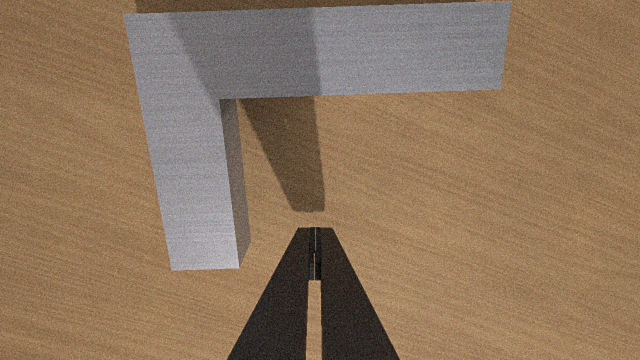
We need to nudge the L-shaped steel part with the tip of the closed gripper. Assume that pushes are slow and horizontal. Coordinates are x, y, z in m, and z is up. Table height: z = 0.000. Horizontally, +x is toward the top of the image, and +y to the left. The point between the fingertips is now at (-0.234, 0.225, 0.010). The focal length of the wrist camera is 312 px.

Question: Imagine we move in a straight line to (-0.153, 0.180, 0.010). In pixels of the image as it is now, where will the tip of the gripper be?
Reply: (432, 40)

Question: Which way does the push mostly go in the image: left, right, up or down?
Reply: up

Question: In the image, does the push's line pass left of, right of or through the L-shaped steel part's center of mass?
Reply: Right of it

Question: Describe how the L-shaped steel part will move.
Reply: It slides, and turns counterclockwise by about 15° (seen from above).

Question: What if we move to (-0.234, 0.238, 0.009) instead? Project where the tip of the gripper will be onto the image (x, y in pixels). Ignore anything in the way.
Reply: (285, 233)

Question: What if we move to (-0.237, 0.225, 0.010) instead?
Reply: (315, 239)

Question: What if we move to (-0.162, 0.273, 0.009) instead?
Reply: (189, 63)
